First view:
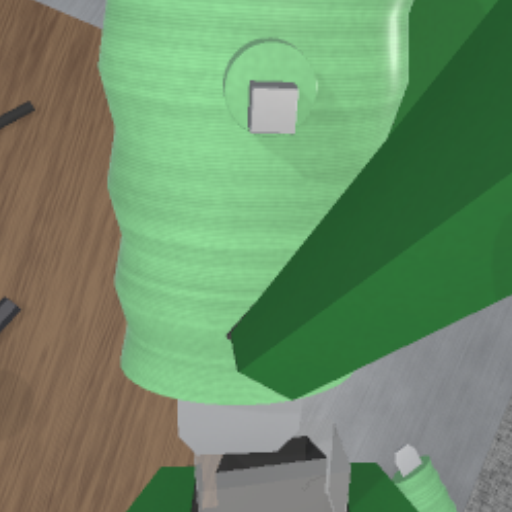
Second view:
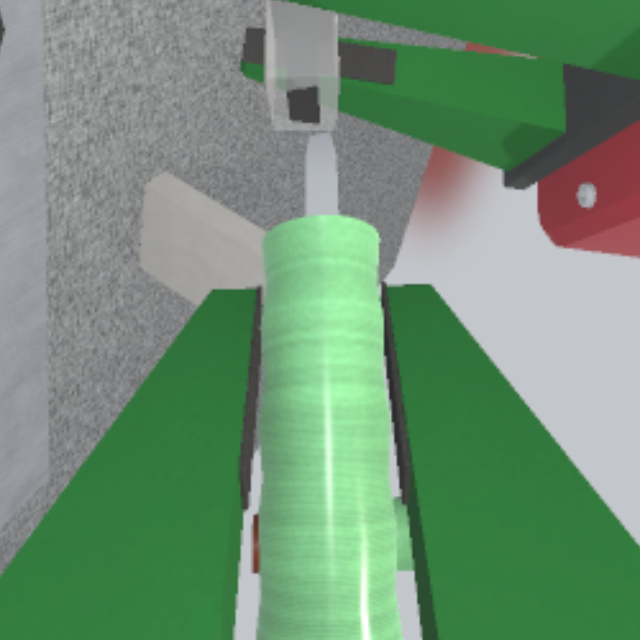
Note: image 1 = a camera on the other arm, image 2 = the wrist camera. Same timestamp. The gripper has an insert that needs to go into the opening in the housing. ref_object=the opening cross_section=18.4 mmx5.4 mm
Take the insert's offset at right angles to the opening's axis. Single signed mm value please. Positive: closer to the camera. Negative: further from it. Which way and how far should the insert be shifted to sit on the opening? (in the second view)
6
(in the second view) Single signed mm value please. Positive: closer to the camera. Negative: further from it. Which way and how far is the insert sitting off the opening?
-6
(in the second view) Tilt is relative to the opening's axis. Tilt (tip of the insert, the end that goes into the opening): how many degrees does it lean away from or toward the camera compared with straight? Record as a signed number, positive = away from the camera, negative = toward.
4°
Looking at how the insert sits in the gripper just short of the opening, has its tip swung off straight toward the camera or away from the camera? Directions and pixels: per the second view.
Its tip has swung 4° away from the camera.
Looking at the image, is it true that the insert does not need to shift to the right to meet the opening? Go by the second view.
Yes
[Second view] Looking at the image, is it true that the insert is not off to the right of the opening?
No
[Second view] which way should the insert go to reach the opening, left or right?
left
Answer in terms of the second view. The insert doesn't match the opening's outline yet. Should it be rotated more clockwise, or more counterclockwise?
It should be rotated more counterclockwise.
